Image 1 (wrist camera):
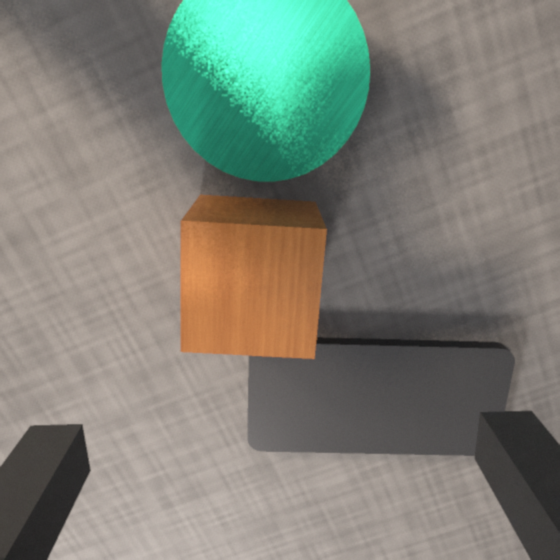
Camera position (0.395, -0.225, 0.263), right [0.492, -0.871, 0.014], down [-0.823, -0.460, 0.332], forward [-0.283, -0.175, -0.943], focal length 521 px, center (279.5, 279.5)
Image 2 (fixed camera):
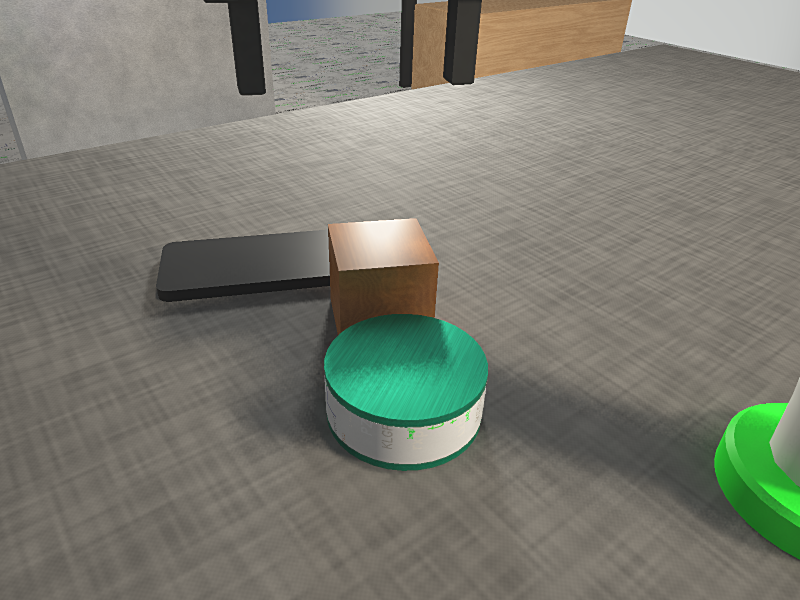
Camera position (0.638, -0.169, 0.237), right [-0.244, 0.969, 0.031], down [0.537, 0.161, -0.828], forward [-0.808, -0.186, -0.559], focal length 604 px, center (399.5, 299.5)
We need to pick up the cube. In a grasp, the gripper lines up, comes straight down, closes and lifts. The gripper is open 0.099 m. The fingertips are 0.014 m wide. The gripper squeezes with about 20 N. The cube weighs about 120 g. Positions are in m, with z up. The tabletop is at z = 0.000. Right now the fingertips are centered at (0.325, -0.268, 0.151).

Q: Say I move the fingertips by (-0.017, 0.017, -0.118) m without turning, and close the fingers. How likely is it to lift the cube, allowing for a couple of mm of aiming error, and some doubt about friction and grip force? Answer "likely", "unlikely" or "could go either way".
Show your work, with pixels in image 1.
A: Open fingertips: (124, 298) and (333, 292)
Their height above the table: 0.033 m
Way in: clear.
The fingers overlap it by 0.026 m from their tips.
Width at the pads: 0.060 m
Once gripped, the pads press on it about 5° from head-on.
Weight: about 120 g
Center of mass: (253, 271), 0.011 m horizontally from the middle of where it's gripped
The pads can hold that.
Answer: likely
